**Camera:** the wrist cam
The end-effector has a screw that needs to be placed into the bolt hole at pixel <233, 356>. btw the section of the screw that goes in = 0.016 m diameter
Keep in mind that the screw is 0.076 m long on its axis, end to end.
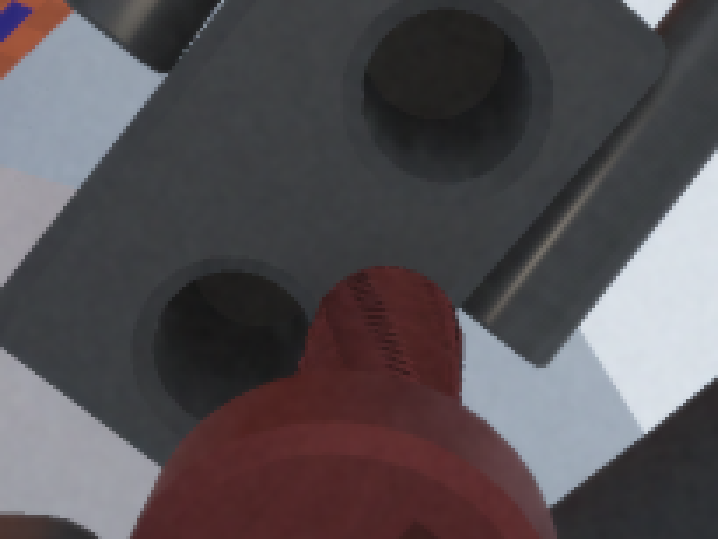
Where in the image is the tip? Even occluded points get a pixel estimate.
(387, 337)

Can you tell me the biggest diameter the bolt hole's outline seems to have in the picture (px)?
166

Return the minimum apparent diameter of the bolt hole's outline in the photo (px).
157

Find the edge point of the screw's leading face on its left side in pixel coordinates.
(318, 327)

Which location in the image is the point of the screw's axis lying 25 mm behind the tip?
(375, 411)

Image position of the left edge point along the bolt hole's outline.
(151, 346)

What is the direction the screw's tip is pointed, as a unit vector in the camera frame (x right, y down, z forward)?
[0.00, -0.38, 0.92]

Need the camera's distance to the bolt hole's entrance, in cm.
19.3 cm

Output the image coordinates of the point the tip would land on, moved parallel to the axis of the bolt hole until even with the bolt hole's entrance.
(387, 336)

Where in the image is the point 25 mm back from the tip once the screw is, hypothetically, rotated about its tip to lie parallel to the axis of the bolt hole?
(389, 410)

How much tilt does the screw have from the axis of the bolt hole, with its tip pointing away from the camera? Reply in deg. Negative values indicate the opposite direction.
0

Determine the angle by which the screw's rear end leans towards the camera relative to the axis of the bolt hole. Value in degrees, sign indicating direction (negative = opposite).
0

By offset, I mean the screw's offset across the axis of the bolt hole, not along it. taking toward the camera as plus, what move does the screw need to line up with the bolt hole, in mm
-4 mm

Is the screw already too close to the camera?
Yes

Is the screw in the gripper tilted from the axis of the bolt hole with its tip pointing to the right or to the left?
right

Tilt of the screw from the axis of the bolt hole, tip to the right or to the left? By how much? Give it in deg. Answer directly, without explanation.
3° right
